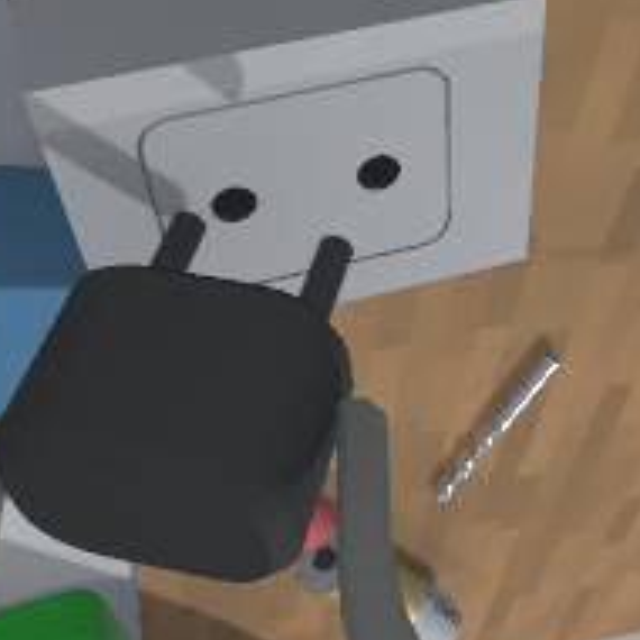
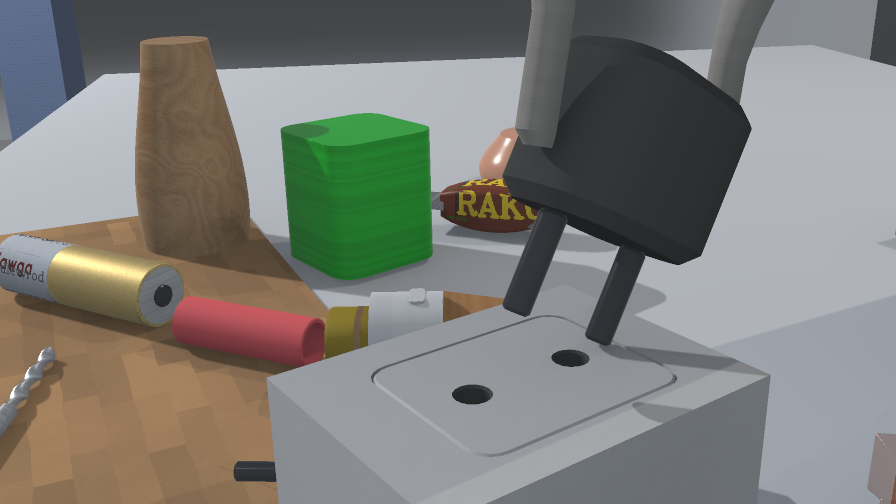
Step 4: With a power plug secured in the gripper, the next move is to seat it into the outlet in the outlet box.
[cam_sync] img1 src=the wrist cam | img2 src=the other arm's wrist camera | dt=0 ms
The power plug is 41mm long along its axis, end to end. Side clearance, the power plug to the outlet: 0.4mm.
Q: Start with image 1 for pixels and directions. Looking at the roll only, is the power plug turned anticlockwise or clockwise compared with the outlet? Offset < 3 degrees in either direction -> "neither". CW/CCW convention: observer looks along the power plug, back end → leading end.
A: neither
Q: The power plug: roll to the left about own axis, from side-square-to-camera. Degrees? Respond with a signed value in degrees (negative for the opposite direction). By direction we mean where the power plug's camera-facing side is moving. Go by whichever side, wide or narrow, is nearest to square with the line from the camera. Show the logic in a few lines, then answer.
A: Across its leading end, its midline runs from x=175, y=218 to x=353, y=247
Square to the camera, that would run from x=175, y=194 to x=349, y=270
So it's rolled about 22° to the left
=> 22
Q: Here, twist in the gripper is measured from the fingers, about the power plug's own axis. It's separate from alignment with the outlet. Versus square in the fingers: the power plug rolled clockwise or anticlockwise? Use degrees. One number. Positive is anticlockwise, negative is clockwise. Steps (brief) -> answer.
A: Across its leading end, its midline runs from x=175, y=218 to x=353, y=247
Square in the fingers, that would run from x=176, y=220 to x=353, y=245
So it's rolled about 2° clockwise
=> -2
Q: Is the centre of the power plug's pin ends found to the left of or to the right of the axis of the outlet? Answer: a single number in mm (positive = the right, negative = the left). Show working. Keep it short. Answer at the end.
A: Leading end at x=263, y=232, outlet at x=307, y=188
Gap along the axis ≈ 5.7 mm
Pushed straight in, it lands at x=254, y=202
Its miss has a component of 54.6 px to the left
Scale that way ≈ 7.86 px/mm
Offset = 54.6 / 7.86 = 6.9 mm
=> -6.9
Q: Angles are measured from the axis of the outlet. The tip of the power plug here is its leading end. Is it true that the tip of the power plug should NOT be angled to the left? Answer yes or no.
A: no
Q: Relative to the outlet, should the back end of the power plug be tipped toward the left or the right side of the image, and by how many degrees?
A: Toward the right side, 30 degrees
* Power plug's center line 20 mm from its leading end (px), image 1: x=208, y=359
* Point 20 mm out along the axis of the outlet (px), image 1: x=346, y=300
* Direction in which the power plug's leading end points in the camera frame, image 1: [0.22, -0.77, 0.59]
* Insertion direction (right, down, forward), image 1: [-0.30, -0.73, 0.61]
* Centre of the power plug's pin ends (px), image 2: x=557, y=328
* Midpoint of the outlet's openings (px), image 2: x=523, y=375
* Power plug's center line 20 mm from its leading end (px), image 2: x=606, y=206
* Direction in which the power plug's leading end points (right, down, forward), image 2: [-0.37, 0.93, 0.01]
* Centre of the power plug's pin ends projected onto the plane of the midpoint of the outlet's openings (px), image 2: x=556, y=361
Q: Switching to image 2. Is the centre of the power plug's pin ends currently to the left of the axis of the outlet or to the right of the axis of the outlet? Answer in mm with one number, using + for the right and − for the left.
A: 5.0
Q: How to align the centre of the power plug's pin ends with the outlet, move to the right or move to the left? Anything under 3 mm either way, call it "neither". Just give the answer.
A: Left
